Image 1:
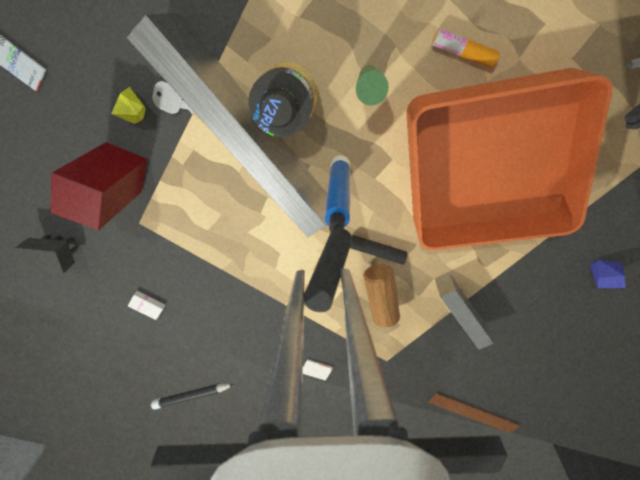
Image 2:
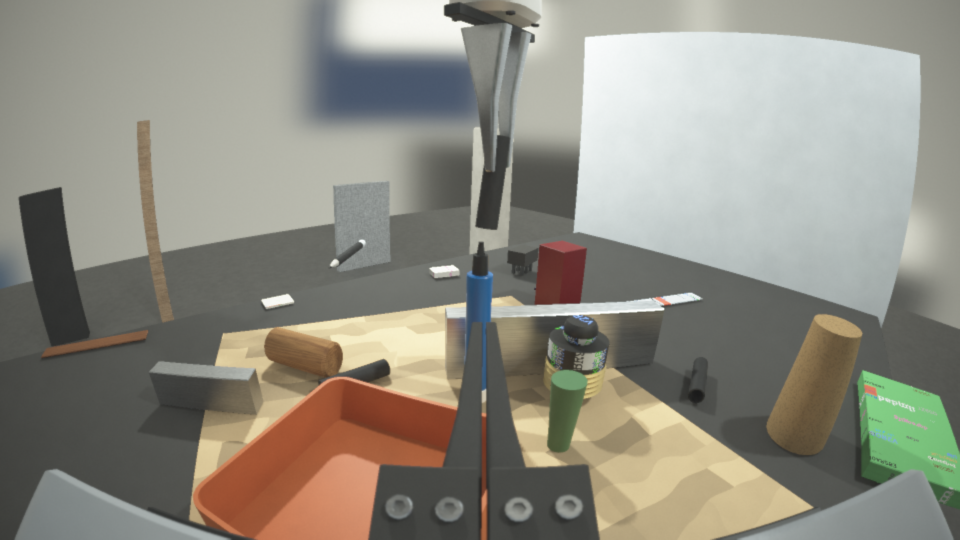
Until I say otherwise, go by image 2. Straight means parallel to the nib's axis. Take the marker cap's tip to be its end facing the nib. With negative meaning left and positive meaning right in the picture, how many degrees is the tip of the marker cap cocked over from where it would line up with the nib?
-5.7°

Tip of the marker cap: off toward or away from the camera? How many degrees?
Toward, 7.8°

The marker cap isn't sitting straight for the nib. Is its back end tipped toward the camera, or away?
Away

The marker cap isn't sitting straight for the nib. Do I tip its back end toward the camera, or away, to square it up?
Toward

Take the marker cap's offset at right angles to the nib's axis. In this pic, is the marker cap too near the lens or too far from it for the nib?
Too near

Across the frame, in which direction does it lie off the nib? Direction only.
right

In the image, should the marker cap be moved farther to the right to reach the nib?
No
